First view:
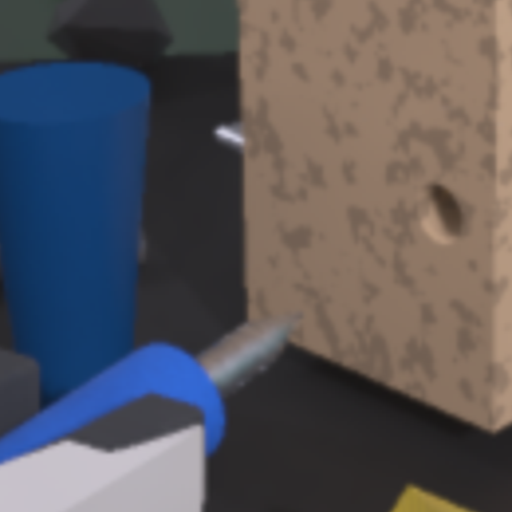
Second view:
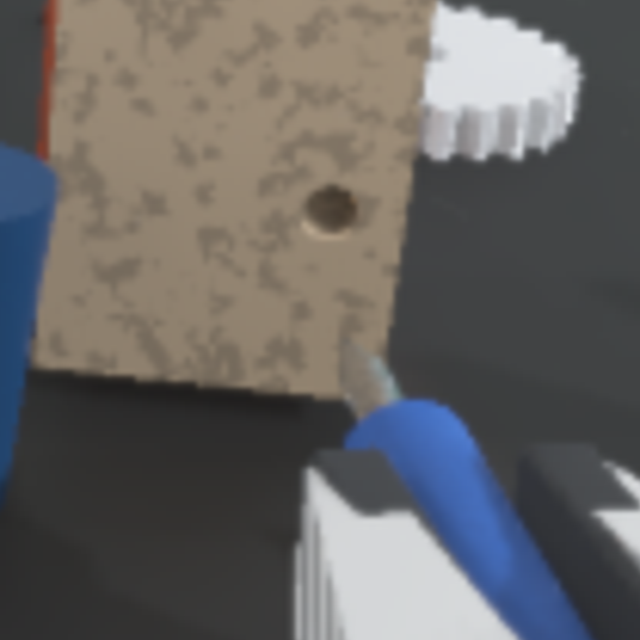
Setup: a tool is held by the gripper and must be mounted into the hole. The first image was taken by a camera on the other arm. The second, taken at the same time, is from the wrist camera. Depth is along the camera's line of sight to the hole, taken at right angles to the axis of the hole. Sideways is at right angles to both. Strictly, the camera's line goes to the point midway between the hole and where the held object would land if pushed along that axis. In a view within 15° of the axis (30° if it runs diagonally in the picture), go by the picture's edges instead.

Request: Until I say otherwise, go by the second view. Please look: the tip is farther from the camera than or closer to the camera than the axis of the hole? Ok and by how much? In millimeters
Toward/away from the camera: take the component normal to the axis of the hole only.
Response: 4.6 mm farther

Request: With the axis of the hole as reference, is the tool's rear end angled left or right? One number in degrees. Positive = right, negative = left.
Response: 11

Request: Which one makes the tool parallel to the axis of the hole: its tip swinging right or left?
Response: Right

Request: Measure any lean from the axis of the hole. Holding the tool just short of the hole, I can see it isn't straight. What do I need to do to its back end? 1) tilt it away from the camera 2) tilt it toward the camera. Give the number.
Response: 2
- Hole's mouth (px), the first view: [439, 213]
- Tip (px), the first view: [300, 314]
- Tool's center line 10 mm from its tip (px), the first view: [248, 350]
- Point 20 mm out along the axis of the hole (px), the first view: [321, 266]
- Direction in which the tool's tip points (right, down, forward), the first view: [0.43, -0.24, 0.87]
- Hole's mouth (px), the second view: [330, 213]
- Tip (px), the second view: [342, 339]
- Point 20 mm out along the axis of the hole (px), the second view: [343, 289]
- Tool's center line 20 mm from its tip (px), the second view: [395, 436]
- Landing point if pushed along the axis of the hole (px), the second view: [328, 246]
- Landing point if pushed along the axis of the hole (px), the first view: [440, 248]
